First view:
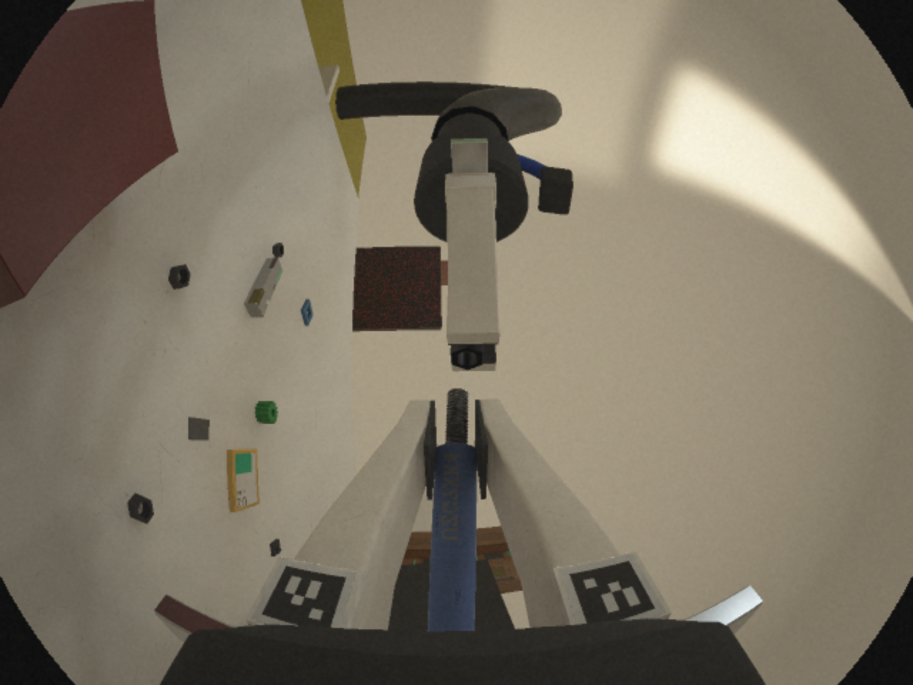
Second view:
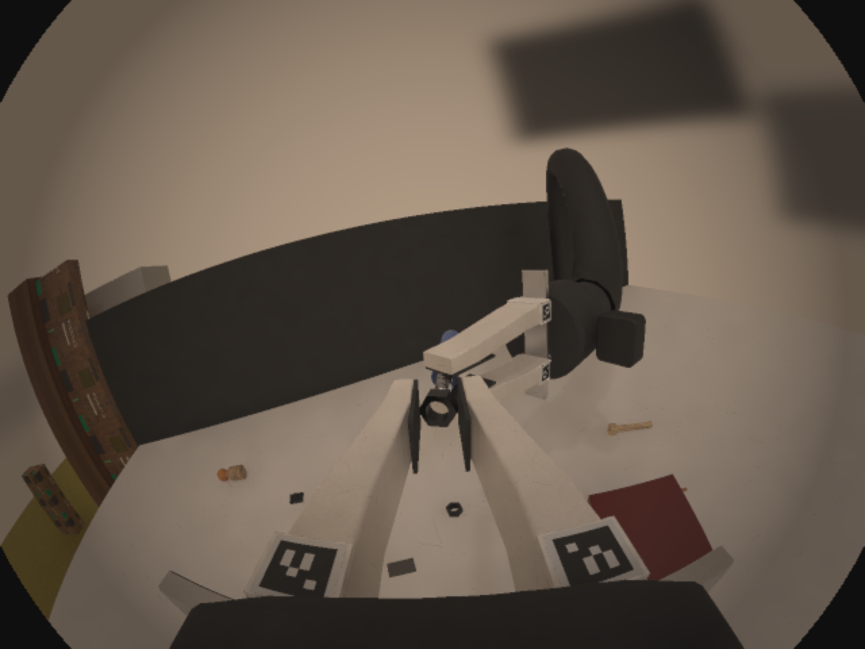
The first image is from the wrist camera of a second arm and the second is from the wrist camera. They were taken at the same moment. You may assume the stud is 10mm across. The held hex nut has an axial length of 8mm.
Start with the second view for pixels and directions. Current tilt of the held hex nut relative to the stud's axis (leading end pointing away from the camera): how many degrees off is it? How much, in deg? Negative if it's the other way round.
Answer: -1

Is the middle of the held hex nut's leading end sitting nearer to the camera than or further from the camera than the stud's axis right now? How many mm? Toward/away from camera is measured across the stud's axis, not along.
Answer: nearer, 4.2 mm

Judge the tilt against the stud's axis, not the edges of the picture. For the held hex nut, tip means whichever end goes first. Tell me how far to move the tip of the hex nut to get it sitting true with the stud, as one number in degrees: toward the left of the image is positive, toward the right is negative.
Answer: 7°

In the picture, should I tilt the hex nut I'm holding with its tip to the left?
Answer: Yes
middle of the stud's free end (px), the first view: [457, 392]
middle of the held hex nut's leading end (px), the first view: [467, 359]
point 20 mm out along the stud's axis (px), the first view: [458, 356]
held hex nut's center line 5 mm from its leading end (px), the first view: [467, 351]
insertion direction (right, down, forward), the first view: [-0.03, 0.82, -0.58]
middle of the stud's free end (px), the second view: [441, 396]
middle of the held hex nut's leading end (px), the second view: [440, 403]
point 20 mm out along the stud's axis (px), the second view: [438, 413]
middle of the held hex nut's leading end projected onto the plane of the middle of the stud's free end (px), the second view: [443, 389]
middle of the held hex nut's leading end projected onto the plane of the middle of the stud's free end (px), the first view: [466, 391]

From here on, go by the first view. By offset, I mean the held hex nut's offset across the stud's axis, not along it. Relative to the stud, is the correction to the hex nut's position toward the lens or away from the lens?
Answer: Away from the lens

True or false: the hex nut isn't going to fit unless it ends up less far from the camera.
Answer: False
